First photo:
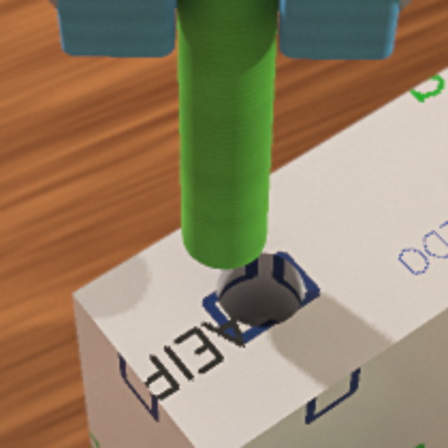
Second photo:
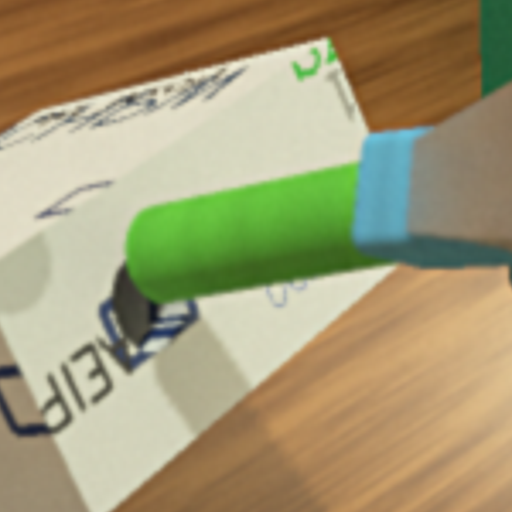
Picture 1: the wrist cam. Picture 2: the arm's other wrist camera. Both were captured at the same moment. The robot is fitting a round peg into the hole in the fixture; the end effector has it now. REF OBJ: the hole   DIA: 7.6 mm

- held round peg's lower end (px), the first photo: (224, 234)
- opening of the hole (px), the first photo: (260, 289)
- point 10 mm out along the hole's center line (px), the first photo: (263, 222)
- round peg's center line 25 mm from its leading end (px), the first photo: (227, 35)
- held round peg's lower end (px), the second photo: (162, 254)
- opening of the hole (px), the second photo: (149, 301)
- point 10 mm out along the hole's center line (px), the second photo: (244, 287)
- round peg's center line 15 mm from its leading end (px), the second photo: (313, 224)
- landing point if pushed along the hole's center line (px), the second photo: (119, 261)
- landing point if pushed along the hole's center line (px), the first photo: (224, 264)

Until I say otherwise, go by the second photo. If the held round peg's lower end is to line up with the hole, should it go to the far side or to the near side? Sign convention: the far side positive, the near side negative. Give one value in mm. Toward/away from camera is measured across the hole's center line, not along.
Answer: +2

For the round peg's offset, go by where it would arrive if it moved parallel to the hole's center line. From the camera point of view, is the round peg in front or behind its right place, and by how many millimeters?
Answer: In front, 2 mm

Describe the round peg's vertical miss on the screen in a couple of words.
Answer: Too far up

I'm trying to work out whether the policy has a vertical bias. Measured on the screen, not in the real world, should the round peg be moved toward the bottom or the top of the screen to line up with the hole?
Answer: Bottom

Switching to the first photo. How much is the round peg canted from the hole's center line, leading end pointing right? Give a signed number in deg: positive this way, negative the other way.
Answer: 0

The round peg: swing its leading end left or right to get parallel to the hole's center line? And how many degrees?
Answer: 0 degrees
